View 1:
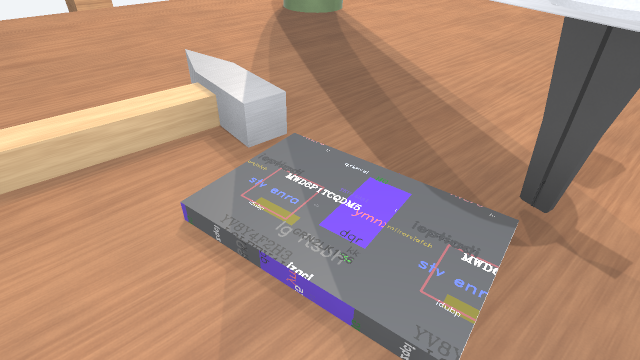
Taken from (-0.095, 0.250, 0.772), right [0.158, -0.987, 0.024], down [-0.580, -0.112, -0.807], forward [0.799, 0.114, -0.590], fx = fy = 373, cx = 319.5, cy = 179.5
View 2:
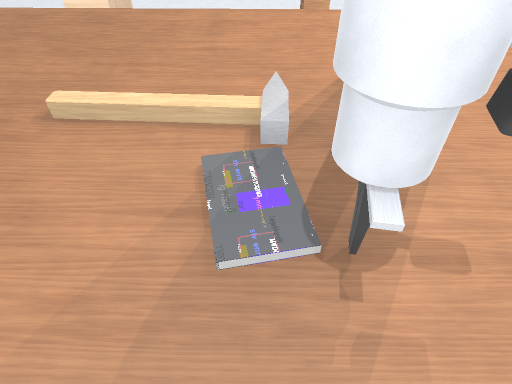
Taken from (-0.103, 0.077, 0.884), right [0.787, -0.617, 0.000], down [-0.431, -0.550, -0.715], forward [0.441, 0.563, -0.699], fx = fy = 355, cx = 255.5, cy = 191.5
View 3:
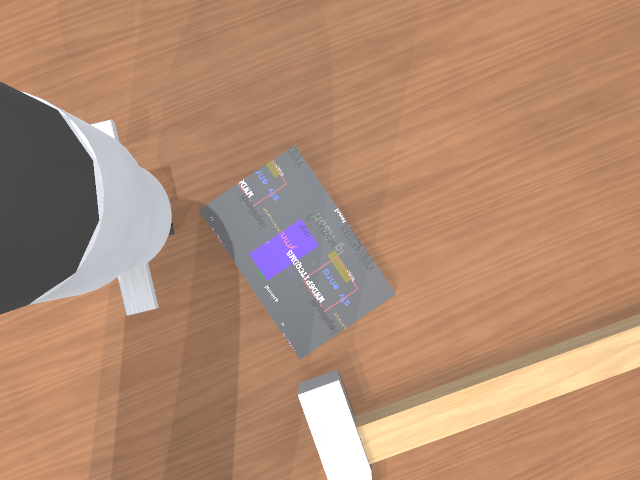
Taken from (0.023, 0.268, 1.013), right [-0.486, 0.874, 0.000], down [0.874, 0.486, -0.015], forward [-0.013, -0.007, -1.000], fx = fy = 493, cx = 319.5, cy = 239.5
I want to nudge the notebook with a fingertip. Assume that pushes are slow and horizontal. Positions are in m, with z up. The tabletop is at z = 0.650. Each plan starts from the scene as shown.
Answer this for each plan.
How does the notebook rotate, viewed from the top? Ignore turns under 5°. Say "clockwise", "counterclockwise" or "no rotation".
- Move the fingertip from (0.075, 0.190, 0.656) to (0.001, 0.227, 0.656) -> clockwise
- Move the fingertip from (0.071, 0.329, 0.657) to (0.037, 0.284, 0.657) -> counterclockwise
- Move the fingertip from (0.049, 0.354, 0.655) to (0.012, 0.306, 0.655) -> counterclockwise
